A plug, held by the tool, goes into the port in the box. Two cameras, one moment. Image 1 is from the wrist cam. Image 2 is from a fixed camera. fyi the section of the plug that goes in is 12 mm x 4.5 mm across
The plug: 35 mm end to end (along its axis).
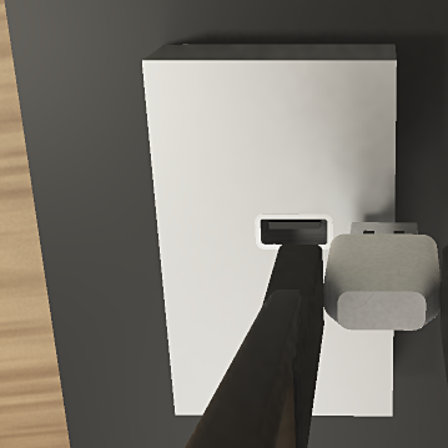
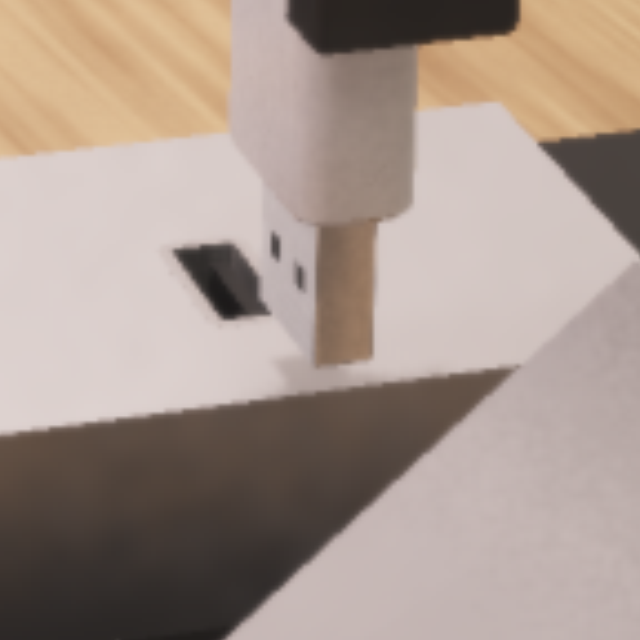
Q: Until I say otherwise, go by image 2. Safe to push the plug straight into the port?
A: Not yet. Shift the plug 6.5 mm left and 15.5 mm away from the camera. Then guide it straight in.
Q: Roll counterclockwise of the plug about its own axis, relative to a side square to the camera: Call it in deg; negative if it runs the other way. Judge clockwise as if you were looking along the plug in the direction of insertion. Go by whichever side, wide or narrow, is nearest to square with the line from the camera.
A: 20
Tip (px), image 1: [384, 233]
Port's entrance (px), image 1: [294, 231]
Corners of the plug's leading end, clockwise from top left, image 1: [351, 221], [417, 222], [416, 245], [351, 245]
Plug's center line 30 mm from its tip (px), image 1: [382, 298]
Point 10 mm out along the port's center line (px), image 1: [289, 250]
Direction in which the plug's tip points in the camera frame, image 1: [0.04, -0.41, 0.91]
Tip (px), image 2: [315, 330]
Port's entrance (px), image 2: [227, 281]
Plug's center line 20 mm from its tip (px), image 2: [322, 68]
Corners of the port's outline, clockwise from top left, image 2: [169, 249], [233, 242], [286, 313], [221, 321]
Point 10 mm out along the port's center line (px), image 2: [230, 158]
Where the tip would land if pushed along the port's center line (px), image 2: [314, 378]
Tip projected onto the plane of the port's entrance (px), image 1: [384, 226]
